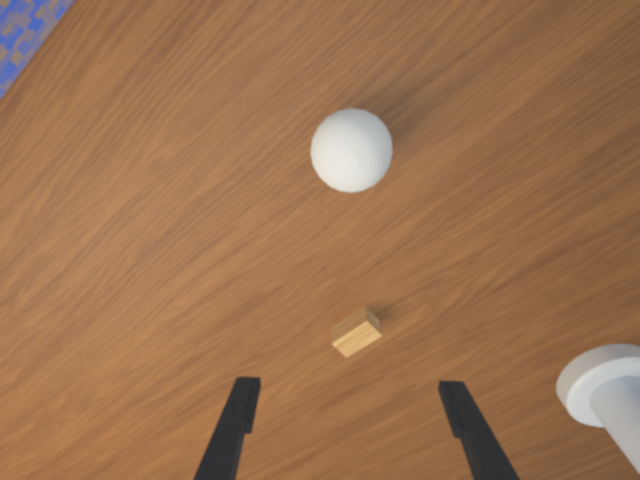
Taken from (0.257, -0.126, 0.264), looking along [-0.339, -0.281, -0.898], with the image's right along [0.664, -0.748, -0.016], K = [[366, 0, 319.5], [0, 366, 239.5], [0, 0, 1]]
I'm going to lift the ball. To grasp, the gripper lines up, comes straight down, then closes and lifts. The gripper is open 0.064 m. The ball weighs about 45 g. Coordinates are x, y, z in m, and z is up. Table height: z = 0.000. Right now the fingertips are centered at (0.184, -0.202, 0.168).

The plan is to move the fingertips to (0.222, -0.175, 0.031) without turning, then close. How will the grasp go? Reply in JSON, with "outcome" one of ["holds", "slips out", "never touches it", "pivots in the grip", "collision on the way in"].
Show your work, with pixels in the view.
Open fingertips: (297, 160) and (397, 162)
Their height above the table: 0.031 m
Way in: clear.
The fingers overlap it by 0.021 m from their tips.
Width at the pads: 0.048 m
Once gripped, the pads press on it about 15° from head-on.
Weight: about 45 g
Center of mass: (351, 151), 0.006 m horizontally from the middle of where it's gripped
The pads can hold that.
Answer: {"outcome": "holds"}

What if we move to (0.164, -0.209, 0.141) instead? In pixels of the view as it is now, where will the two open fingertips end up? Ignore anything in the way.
(256, 366) and (398, 368)

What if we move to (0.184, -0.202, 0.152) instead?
(267, 349) and (427, 352)

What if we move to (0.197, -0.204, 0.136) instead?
(294, 311) and (443, 313)

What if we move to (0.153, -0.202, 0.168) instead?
(211, 424) and (375, 427)

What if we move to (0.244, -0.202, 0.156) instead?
(375, 257) and (567, 260)

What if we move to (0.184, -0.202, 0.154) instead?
(266, 354) and (428, 357)

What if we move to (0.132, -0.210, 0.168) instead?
(200, 458) and (354, 461)
